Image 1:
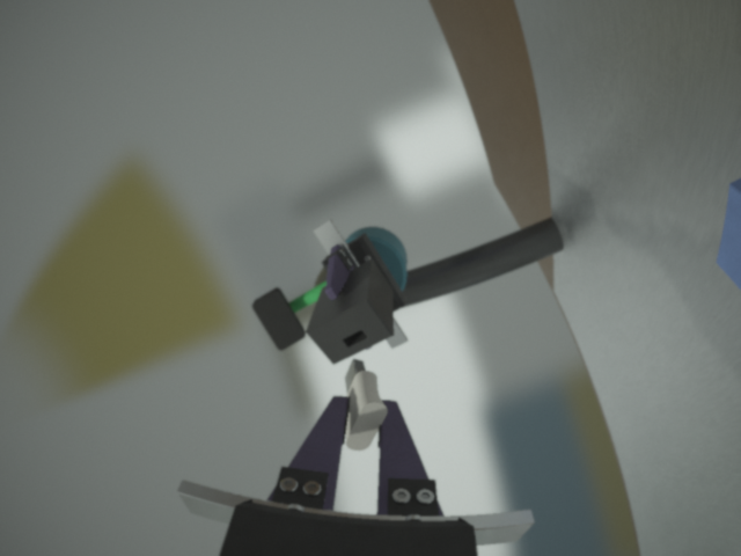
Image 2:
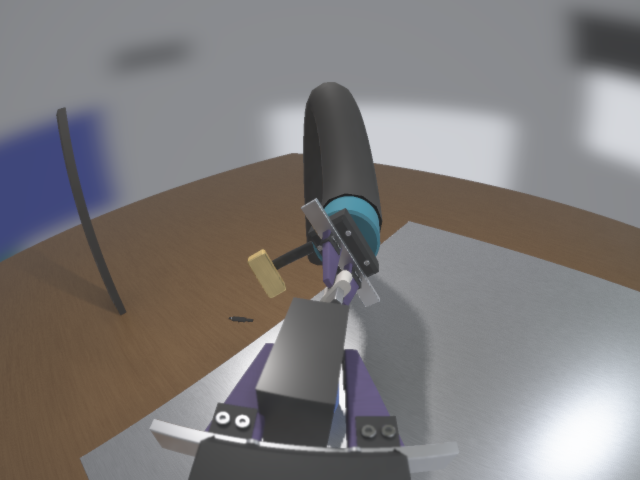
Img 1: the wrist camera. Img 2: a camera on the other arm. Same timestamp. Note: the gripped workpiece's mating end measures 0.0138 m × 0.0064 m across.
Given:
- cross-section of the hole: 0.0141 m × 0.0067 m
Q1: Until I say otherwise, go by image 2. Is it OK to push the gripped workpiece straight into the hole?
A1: Not yet. Tilt the gripped workpiece's back end 13° towards the camera, pivoting on its tip. Turn it 36° clockwise, as seen from its back end. Move the gripped workpiece 2.5 mm towards the camera. Then slide it straight in.
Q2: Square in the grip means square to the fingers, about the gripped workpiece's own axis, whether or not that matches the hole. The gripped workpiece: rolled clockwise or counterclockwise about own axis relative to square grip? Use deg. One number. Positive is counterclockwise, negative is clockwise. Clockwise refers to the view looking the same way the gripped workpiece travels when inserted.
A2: -17
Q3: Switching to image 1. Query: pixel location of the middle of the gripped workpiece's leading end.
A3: (354, 369)
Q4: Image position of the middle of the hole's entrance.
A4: (354, 339)
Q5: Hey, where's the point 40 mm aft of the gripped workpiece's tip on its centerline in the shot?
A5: (364, 419)
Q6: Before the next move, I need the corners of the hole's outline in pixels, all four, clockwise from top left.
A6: (342, 340), (361, 330), (367, 338), (348, 347)
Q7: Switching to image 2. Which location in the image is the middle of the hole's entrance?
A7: (325, 335)
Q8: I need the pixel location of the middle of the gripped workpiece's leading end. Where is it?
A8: (331, 307)
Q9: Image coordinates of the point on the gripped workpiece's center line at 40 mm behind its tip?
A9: (337, 286)
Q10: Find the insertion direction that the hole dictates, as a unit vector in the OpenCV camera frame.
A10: [-0.16, 0.39, -0.91]
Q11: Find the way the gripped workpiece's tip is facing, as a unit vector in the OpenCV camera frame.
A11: [-0.14, 0.18, -0.97]
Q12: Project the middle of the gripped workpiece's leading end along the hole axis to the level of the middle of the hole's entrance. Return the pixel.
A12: (325, 338)
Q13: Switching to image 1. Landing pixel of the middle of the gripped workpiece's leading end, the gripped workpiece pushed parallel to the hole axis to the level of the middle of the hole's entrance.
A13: (358, 337)
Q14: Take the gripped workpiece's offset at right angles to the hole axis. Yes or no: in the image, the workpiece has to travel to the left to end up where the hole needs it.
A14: Yes
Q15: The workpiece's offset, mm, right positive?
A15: 1.8 mm
